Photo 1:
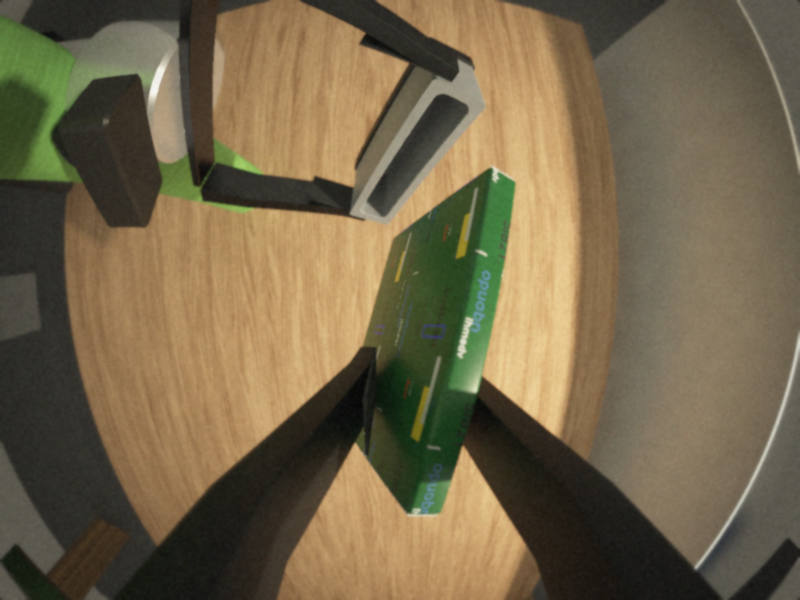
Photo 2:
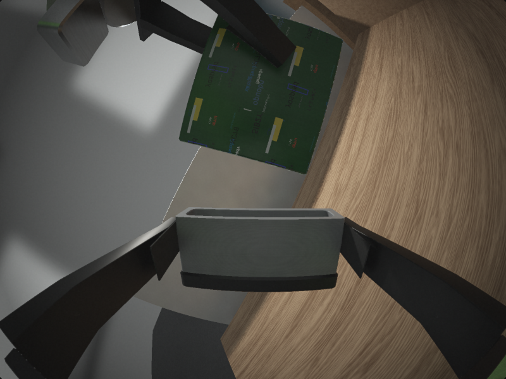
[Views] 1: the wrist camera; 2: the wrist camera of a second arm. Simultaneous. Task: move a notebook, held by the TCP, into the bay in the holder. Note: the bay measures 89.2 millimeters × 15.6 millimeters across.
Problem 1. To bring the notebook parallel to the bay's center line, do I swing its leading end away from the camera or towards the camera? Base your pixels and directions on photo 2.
towards
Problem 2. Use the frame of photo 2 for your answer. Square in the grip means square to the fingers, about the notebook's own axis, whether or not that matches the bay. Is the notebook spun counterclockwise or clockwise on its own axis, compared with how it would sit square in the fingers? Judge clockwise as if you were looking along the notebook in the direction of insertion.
clockwise
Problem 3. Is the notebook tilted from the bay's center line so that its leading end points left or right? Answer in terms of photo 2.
left
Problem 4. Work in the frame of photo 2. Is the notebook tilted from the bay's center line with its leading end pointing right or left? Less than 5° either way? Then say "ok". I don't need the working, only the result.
left
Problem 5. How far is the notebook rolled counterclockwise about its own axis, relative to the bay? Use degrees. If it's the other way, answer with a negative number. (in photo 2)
2
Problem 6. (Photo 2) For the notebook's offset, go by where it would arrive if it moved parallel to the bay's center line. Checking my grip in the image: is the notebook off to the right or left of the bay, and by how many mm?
Left, 11.1 mm
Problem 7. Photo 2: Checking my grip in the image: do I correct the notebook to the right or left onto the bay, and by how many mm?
Right, 11.1 mm
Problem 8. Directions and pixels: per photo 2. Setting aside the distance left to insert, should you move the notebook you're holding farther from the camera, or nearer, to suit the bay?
Nearer
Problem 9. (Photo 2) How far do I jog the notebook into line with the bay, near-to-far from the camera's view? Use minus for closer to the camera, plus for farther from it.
-10.6 mm
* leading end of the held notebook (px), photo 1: (439, 214)
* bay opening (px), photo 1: (405, 166)
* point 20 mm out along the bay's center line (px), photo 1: (405, 197)
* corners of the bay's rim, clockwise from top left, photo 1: (438, 91), (471, 107), (383, 219), (359, 212)
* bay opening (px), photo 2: (260, 213)
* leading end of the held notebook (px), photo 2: (242, 156)
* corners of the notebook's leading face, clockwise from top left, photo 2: (178, 140), (183, 140), (302, 172), (305, 175)
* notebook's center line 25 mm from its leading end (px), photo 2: (252, 118)
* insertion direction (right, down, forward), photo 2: [0.00, 0.99, 0.14]
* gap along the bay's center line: 34.2 mm
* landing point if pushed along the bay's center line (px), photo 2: (242, 209)
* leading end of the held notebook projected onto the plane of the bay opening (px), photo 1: (435, 158)
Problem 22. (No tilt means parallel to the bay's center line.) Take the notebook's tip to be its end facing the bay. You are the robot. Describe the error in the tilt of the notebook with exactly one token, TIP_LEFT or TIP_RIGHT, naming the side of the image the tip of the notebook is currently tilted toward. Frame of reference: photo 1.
TIP_RIGHT
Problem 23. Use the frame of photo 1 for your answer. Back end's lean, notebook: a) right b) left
b
